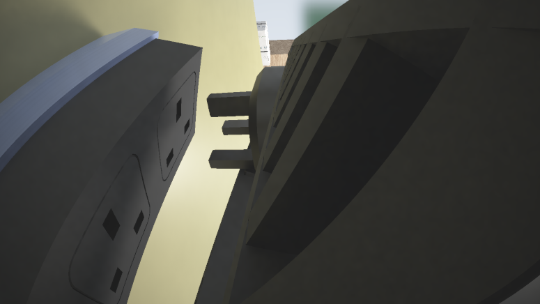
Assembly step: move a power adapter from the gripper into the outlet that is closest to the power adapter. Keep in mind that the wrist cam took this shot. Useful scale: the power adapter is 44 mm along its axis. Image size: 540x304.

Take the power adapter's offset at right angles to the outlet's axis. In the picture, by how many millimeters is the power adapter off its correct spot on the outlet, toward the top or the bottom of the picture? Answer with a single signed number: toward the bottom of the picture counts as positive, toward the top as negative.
-4.2 mm

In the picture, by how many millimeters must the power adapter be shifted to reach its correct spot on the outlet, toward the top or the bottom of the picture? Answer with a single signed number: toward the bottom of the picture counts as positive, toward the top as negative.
+4.2 mm

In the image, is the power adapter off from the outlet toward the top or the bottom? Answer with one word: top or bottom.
top

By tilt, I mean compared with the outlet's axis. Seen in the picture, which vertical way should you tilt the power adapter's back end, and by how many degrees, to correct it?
Down, 14.4°

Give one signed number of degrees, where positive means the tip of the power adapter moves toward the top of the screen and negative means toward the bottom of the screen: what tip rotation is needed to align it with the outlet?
14.4

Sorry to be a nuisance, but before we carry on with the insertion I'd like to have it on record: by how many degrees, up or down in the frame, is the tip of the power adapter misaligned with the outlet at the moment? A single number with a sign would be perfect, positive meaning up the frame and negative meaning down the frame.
-14.4°

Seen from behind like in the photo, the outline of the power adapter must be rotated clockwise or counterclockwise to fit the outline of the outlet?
counterclockwise

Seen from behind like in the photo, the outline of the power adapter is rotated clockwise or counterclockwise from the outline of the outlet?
clockwise

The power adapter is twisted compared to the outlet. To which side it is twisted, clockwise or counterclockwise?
Clockwise

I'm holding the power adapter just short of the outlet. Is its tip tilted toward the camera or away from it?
Away from the camera.

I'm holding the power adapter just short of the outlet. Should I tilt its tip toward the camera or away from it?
Toward the camera.

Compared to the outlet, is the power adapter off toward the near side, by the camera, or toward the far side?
Toward the near side, 5.7 mm.
